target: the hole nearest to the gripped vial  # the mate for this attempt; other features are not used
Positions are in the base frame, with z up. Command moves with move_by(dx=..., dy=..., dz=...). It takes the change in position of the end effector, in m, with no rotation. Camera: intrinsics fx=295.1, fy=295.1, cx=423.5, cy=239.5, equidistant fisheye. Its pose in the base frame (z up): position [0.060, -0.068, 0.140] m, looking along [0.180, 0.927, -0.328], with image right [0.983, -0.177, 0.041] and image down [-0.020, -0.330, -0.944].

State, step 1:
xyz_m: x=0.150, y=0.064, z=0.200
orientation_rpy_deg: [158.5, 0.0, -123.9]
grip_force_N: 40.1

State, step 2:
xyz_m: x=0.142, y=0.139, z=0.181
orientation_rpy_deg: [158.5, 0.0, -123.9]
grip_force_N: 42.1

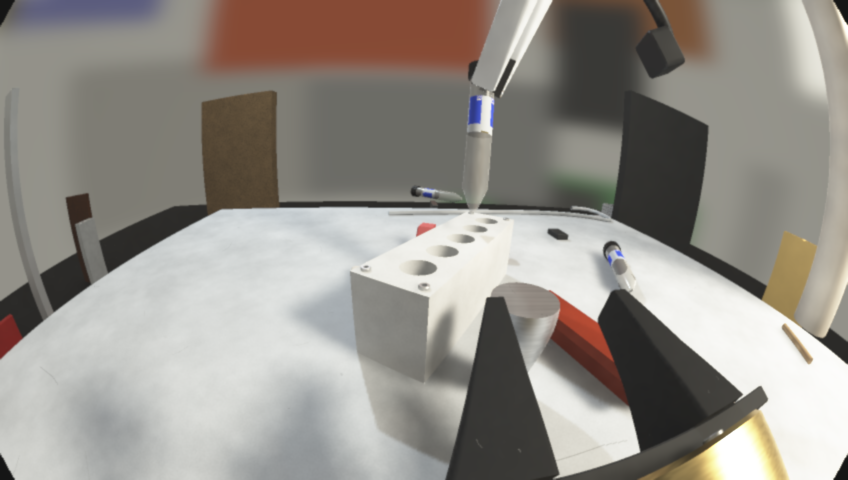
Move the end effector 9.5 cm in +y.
move_by(dx=0.000, dy=0.095, dz=0.000)

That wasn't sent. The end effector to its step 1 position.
move_by(dx=0.008, dy=-0.075, dz=0.019)
